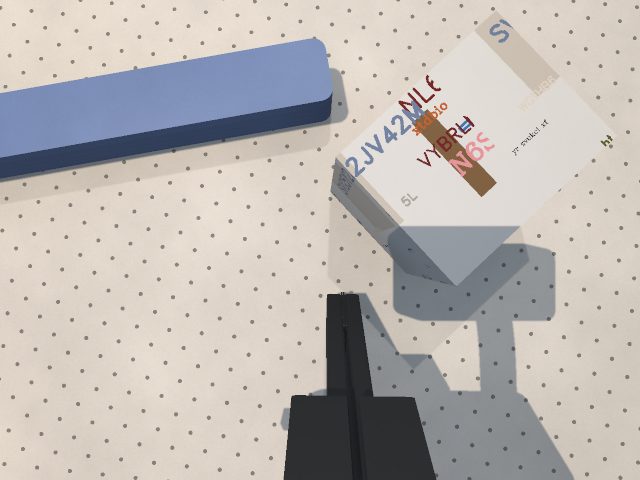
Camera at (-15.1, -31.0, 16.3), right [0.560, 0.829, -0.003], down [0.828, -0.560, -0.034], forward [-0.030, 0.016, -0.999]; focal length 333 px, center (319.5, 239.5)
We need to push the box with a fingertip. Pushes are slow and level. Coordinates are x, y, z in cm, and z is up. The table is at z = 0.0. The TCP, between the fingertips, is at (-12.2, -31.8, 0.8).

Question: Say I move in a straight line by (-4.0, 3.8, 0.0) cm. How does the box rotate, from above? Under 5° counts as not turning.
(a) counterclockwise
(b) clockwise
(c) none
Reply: b

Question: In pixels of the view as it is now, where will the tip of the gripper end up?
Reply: (360, 193)
